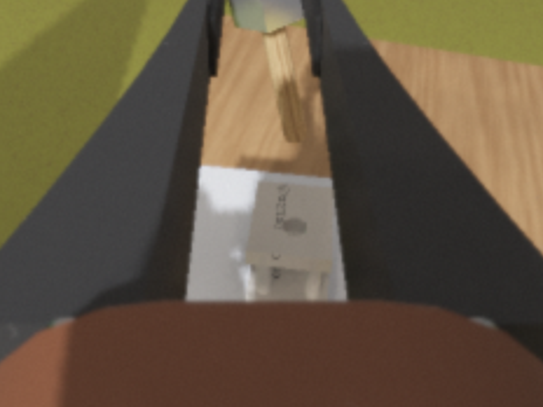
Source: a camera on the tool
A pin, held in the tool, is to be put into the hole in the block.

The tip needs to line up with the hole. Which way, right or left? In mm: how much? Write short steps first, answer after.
Tip at [296, 137], hole at [294, 226]
Gap along the axis ≈ 41.1 mm
Pushed straight in, it lands at [290, 237]
Its miss has a component of 2.8 px left
Scale that way ≈ 3.0 px/mm
Offset = 2.8 / 3.0 = 0.9 mm
=> right, 0.9 mm
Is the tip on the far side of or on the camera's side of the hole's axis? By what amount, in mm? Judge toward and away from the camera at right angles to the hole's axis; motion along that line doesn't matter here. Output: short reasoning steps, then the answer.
Tip at [296, 137], hole at [294, 226]
Gap along the axis ≈ 41.1 mm
Pushed straight in, it lands at [290, 237]
Its miss has a component of 10.9 px towards the camera
Scale that way ≈ 2.34 px/mm
Offset = 10.9 / 2.34 = 4.7 mm
=> camera's side, 4.7 mm
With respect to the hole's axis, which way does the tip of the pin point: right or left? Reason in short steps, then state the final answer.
Tip at [296, 137]
30 mm back along its center line: [278, 54]
If it were straight, that would be at [300, 53]
The difference has a component of 21.5 px left
At about 3.51 px/mm, that's 21.5 / 3.51 = 6.1 mm
Its back end leans asin(6.1 / 30) = 12° that way, so its tip points right
=> right
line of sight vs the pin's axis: 51 deg
